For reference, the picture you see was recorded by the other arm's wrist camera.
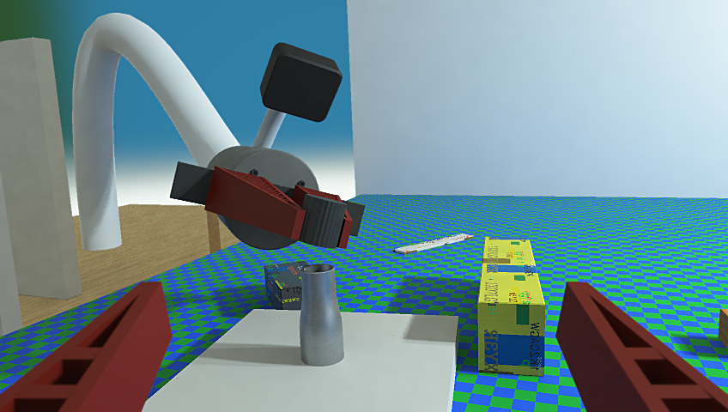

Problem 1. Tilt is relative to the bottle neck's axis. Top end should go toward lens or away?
toward
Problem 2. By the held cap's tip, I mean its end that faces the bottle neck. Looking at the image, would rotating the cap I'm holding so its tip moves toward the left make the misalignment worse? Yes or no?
Yes
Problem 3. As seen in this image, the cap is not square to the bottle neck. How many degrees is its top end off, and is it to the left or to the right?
17 degrees, to the right
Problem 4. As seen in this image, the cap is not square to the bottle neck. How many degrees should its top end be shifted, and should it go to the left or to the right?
17 degrees, to the left
